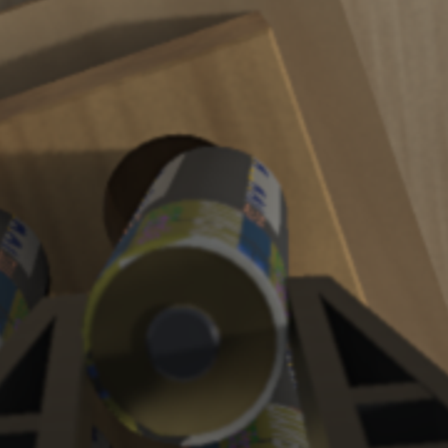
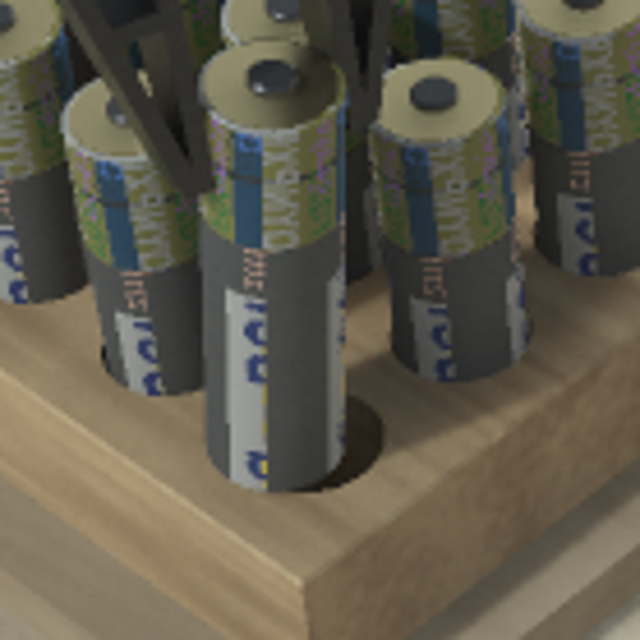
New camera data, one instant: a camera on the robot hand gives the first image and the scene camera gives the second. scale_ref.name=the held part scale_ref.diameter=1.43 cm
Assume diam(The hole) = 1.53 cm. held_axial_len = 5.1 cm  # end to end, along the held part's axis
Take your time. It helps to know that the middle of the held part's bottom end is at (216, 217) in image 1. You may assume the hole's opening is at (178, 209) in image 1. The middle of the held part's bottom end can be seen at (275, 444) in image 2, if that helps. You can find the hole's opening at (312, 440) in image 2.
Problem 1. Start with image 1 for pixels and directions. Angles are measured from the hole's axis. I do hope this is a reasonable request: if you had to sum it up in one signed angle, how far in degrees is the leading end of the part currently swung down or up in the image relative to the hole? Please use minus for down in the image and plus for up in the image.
-3°
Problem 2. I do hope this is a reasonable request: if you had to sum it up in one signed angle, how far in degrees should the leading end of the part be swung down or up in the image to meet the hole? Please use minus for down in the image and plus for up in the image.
+3°
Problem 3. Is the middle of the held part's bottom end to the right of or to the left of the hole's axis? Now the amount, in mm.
Right, 4 mm
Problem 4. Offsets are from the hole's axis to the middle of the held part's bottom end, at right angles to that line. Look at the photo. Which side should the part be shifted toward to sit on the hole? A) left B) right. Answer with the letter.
A
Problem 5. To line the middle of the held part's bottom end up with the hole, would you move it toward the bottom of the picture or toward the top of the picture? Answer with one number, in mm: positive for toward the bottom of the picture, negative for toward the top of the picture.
-1
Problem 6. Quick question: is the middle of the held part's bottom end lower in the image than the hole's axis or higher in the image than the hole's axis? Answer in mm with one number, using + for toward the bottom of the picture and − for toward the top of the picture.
+1
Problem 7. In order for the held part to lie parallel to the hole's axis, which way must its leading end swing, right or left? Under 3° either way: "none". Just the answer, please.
Left
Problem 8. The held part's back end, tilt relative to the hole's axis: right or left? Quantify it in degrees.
Left, 5°
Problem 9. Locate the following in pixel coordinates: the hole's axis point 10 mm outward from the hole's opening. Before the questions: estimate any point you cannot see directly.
(180, 233)
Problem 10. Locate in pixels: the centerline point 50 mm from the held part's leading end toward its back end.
(183, 340)
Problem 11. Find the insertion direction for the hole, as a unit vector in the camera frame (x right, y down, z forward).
[0.00, 0.00, 1.00]
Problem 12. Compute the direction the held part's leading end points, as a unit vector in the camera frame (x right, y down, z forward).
[0.08, 0.05, 0.99]
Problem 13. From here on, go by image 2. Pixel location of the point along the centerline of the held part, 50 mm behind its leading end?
(271, 84)
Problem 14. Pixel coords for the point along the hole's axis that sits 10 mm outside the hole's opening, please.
(302, 372)
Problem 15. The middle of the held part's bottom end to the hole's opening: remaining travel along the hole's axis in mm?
1 mm
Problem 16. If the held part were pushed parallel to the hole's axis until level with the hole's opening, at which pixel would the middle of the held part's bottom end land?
(276, 450)
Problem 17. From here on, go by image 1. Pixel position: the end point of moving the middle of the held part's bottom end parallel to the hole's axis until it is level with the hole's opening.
(216, 215)
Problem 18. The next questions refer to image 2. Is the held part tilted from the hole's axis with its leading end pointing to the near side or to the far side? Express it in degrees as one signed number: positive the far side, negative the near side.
+2
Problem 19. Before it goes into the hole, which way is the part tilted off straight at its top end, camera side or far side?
Camera side
